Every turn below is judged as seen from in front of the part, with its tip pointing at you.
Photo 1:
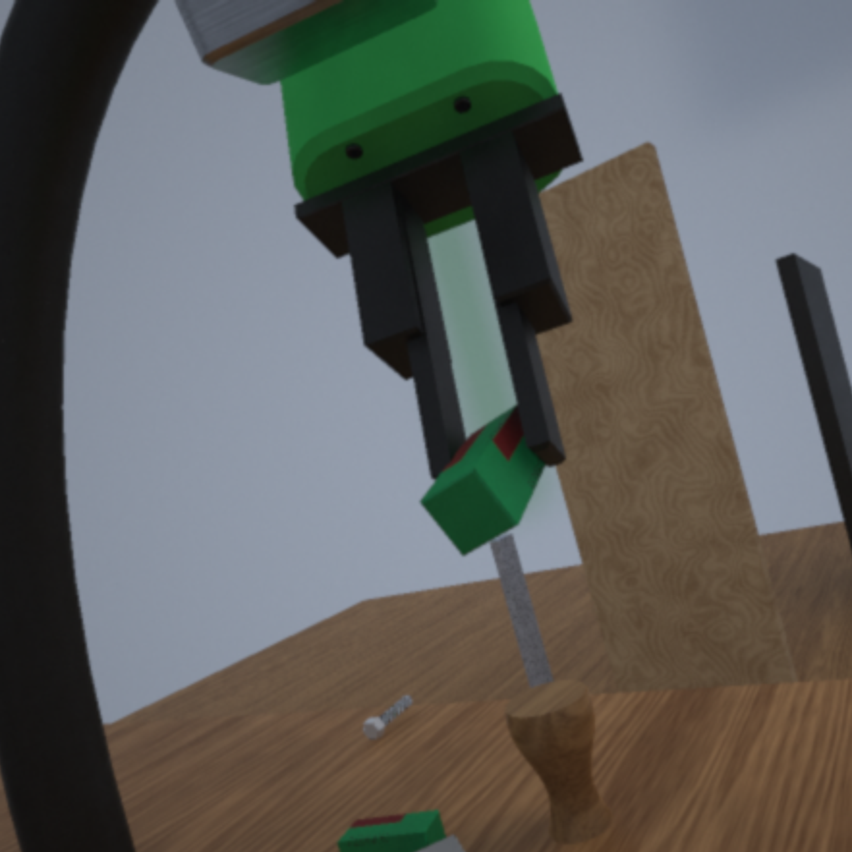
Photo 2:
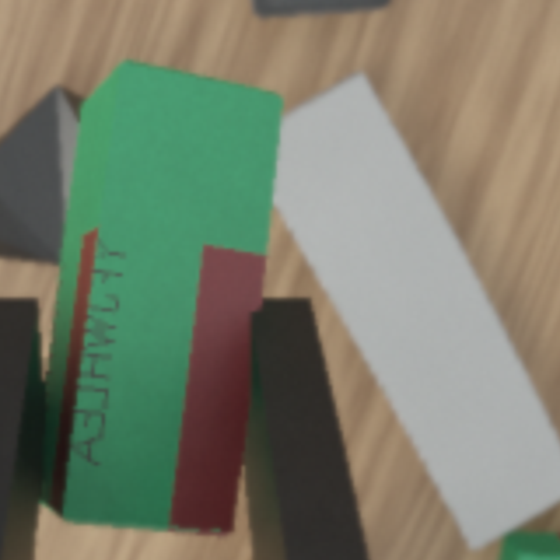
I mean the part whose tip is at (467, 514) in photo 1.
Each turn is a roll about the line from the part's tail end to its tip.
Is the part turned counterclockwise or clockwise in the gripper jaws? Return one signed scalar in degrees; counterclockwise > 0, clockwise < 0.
16.1
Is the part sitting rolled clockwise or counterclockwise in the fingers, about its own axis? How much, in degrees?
Counterclockwise, 16.1°
